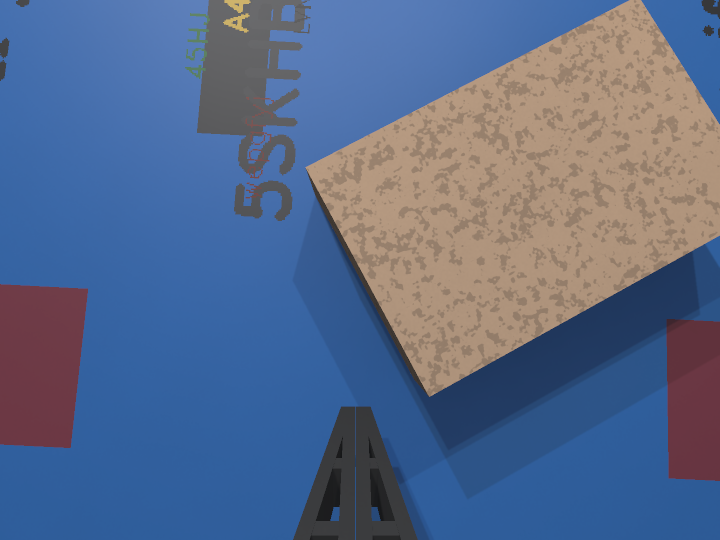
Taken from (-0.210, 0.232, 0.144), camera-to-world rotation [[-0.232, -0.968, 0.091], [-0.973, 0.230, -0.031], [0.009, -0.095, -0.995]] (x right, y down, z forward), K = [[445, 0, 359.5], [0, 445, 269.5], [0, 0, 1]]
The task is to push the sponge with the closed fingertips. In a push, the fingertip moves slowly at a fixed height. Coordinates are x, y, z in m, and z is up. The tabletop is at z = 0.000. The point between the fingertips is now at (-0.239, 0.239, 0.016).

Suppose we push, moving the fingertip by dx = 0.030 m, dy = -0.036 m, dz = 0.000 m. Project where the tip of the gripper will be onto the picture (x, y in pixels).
(451, 287)

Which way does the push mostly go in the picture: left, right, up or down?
up

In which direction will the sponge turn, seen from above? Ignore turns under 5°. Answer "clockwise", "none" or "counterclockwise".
none
